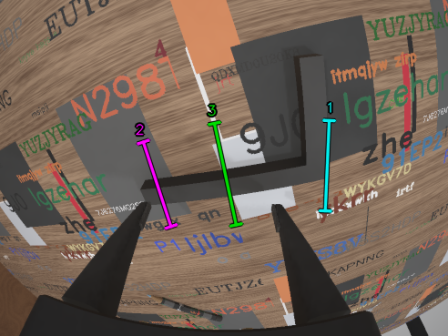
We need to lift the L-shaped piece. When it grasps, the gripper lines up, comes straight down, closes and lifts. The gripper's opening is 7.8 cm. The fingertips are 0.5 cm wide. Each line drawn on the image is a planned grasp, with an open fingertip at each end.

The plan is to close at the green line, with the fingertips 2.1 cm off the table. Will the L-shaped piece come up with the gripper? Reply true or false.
false
